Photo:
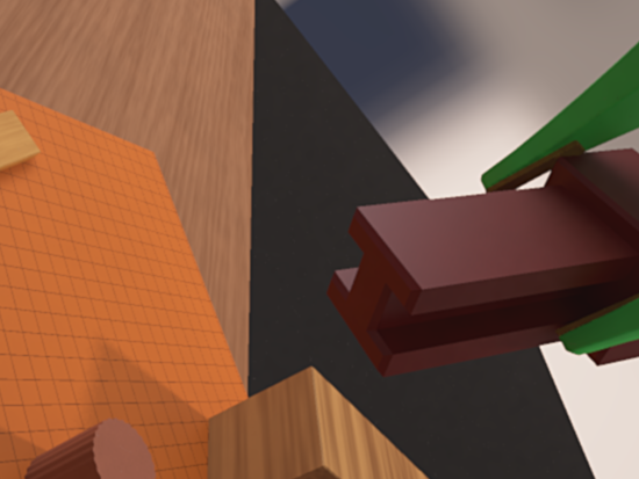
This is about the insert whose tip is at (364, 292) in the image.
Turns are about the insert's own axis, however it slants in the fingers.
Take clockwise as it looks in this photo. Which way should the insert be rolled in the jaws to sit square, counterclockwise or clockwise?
clockwise
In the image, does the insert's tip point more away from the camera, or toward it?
toward
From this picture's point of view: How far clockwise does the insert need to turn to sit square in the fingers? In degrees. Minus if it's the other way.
+17.5
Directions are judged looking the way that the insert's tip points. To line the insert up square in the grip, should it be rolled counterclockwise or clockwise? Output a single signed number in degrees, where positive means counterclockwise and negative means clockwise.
+17.5
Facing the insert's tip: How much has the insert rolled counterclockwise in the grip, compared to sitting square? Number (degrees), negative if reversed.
+17.5
